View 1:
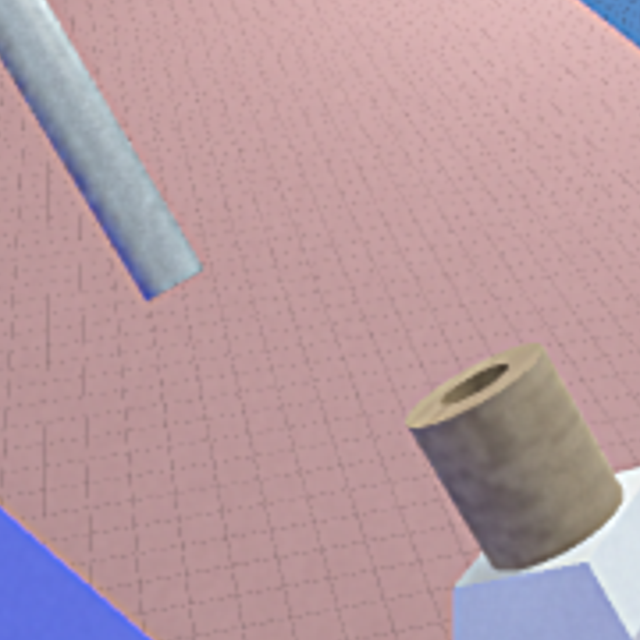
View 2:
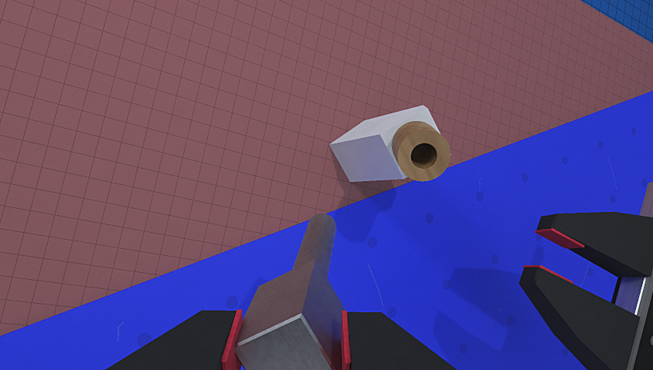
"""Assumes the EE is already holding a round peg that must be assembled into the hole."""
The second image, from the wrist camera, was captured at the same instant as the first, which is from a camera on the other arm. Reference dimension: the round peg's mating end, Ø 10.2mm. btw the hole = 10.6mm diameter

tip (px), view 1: (175, 285)
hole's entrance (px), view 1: (473, 384)
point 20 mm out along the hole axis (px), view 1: (399, 256)
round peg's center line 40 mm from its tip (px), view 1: (36, 52)
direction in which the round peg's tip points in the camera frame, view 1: [0.48, 0.86, 0.15]
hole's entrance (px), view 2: (424, 155)
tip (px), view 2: (322, 226)
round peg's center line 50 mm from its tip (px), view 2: (305, 288)
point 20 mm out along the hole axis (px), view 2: (432, 168)
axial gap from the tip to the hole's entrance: 29.9 mm
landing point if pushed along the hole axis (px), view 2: (324, 201)
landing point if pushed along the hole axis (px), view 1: (276, 446)
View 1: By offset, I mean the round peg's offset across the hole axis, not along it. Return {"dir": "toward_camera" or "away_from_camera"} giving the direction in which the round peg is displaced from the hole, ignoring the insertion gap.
{"dir": "away_from_camera"}
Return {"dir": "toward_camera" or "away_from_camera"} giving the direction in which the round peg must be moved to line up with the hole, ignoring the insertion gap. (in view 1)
{"dir": "toward_camera"}
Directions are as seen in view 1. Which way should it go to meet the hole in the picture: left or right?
Right
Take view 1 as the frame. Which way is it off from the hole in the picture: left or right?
Left
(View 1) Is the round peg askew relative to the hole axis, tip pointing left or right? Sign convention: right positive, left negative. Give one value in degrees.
-1.1
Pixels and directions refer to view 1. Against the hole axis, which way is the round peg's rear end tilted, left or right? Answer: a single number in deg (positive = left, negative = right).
-1.1
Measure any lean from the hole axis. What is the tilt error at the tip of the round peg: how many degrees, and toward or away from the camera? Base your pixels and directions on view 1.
3.4° toward the camera
